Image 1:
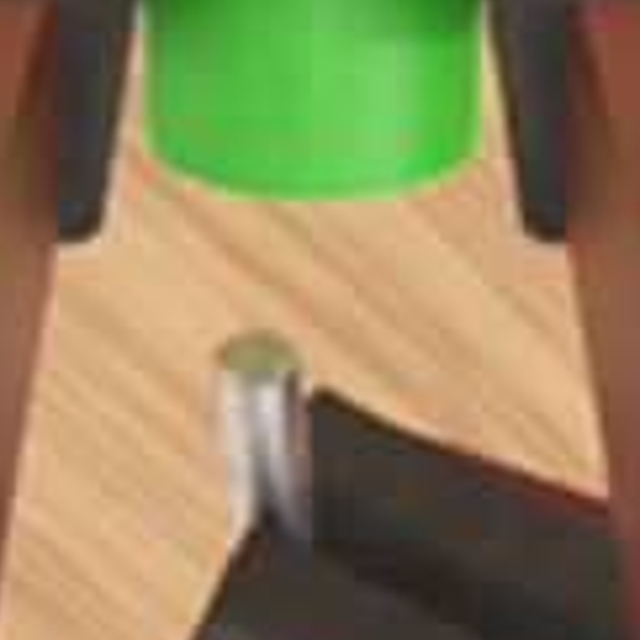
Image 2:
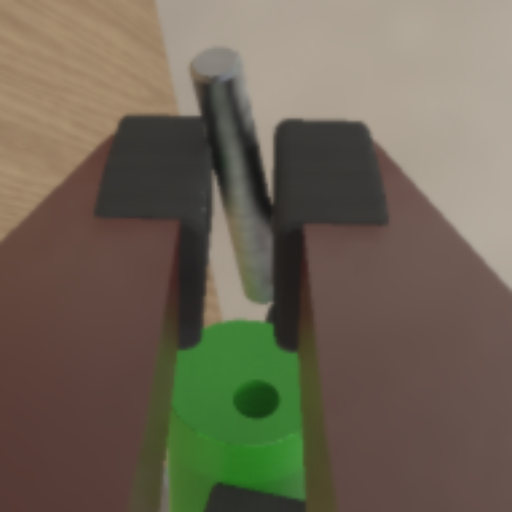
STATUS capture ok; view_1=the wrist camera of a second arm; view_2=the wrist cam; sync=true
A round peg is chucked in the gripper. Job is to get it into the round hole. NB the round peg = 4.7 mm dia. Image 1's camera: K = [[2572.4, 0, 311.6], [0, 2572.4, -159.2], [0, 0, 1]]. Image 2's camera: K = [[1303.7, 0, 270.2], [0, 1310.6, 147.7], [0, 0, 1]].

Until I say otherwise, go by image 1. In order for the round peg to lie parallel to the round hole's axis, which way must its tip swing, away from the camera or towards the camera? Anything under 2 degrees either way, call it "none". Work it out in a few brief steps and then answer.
Tip at (254, 352)
10 mm back along its center line: (269, 502)
If it were straight, that would be at (255, 521)
The difference has a component of 16.5 px away from the camera
At about 10.19 px/mm, that's 16.5 / 10.19 = 1.6 mm
Its rear end leans asin(1.6 / 10) = 9° that way, so its tip points towards the camera
Final answer: away
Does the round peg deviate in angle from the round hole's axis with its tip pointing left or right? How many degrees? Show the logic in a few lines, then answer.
Tip at (254, 352)
10 mm back along its center line: (269, 502)
If it were straight, that would be at (255, 521)
The difference has a component of 13.7 px right
At about 18.79 px/mm, that's 13.7 / 18.79 = 0.7 mm
Its rear end leans asin(0.7 / 10) = 4° that way, so its tip points left
Final answer: 4 degrees left
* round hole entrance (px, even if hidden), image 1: (355, 143)
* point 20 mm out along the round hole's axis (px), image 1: (353, 495)
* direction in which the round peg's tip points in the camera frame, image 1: [-0.07, -0.89, -0.44]
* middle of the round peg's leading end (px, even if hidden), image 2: (265, 288)
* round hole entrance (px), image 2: (256, 399)
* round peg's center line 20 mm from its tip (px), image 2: (235, 153)
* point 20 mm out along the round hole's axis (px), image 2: (262, 274)
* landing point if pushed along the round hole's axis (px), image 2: (262, 360)
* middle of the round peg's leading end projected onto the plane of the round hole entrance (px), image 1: (252, 138)
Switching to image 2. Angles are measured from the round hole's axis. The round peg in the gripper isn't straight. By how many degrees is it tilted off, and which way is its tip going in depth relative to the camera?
2°, tip away from the camera
